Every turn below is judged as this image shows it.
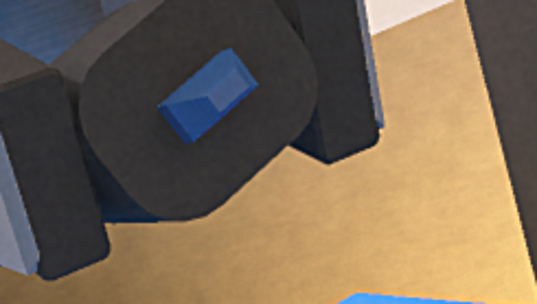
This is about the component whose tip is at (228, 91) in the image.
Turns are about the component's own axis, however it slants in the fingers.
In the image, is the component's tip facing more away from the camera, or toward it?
toward
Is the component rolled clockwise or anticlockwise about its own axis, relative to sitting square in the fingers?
anticlockwise
